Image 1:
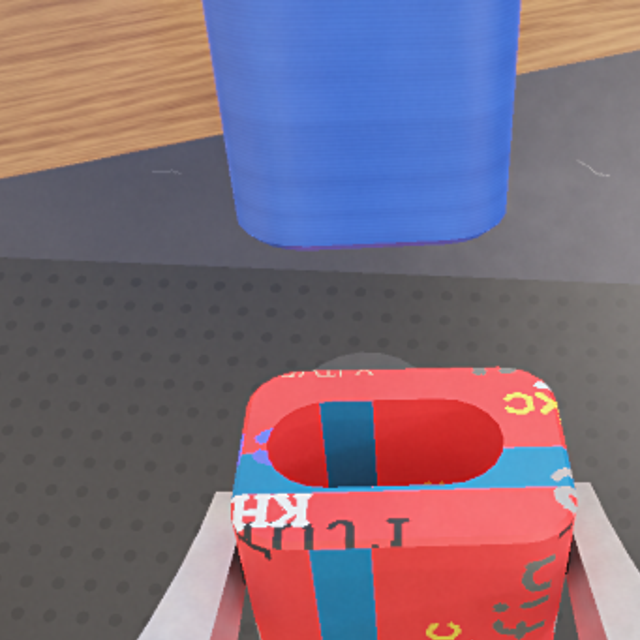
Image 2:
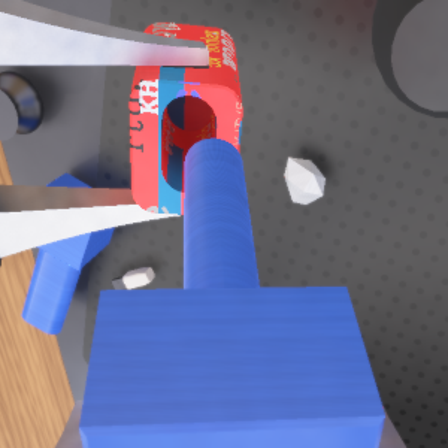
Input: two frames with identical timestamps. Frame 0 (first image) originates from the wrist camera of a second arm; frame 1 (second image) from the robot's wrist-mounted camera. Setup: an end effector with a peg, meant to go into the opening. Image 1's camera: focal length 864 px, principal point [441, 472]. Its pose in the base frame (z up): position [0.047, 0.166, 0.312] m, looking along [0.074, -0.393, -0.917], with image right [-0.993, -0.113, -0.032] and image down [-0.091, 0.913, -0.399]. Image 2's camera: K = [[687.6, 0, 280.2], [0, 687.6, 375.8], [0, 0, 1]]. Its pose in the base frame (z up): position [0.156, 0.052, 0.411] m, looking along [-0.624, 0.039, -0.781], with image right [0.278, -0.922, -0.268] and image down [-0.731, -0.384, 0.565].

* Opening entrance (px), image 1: [385, 440]
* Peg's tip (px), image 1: [373, 217]
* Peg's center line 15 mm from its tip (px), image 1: [367, 88]
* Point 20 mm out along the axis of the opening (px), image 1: [380, 320]
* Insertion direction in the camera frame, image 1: [-0.01, 0.71, 0.71]
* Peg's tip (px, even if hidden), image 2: [214, 189]
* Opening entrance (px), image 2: [188, 146]
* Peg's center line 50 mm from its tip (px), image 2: [220, 288]
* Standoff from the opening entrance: 29.5 mm
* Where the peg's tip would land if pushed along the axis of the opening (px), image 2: [212, 147]
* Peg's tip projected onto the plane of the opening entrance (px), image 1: [382, 404]
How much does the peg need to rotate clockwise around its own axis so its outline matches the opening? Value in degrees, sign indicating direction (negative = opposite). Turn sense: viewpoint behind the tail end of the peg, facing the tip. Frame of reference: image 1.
3.8
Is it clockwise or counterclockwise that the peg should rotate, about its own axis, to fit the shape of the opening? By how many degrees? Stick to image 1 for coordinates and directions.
Clockwise, 3.8°
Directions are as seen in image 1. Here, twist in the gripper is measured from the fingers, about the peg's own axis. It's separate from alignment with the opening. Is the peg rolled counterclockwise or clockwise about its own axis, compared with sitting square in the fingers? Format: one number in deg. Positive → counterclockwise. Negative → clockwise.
-1.5
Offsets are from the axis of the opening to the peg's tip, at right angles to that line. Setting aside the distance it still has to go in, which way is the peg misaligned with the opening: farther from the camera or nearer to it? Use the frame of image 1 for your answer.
Farther
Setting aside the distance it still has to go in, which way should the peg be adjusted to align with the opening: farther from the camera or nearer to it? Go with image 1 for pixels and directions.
Nearer
